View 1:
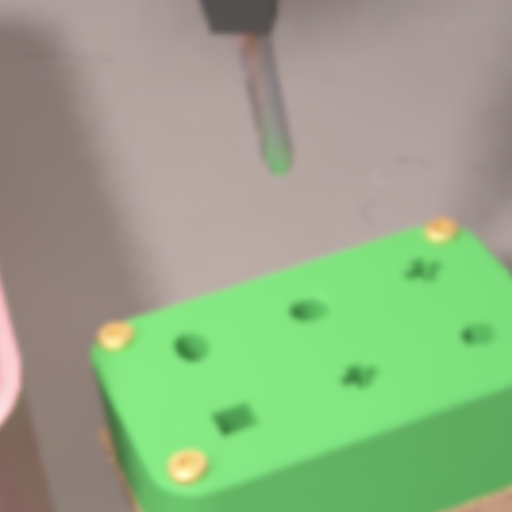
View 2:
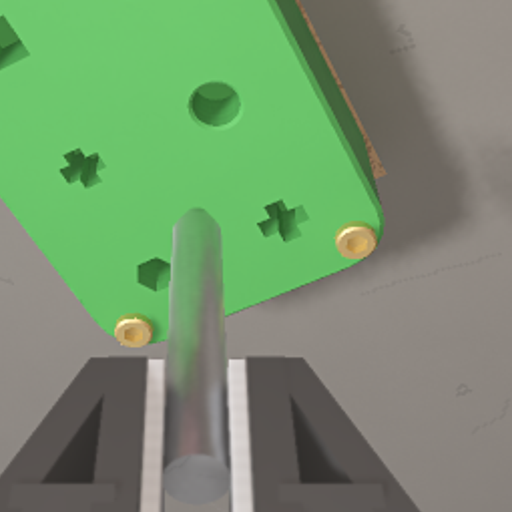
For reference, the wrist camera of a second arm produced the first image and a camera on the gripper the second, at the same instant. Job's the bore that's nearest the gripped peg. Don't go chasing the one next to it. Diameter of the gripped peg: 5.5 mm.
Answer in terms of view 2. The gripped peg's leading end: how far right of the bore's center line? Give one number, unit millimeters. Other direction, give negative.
-2

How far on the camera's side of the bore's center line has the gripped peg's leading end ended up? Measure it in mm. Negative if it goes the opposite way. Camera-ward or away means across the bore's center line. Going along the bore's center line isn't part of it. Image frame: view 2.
1

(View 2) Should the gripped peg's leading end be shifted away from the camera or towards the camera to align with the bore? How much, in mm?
away, 1 mm

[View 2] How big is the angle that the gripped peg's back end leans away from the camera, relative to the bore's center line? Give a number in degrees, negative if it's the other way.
-3

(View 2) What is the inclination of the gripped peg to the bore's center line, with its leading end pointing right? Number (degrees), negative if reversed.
-1

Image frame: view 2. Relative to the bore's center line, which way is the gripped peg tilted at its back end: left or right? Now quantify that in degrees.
right, 1°
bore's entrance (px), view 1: [310, 307]
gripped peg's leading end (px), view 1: [281, 170]
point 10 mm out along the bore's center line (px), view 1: [303, 261]
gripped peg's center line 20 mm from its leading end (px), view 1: [258, 62]
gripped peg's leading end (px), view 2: [196, 219]
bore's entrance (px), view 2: [216, 106]
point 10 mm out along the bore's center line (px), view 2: [216, 142]
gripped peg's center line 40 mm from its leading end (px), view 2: [196, 476]
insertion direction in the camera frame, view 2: [0.02, -0.56, 0.83]
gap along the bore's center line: 30 mm
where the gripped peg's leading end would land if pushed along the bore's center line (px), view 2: [200, 99]
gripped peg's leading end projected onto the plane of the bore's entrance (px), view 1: [302, 315]
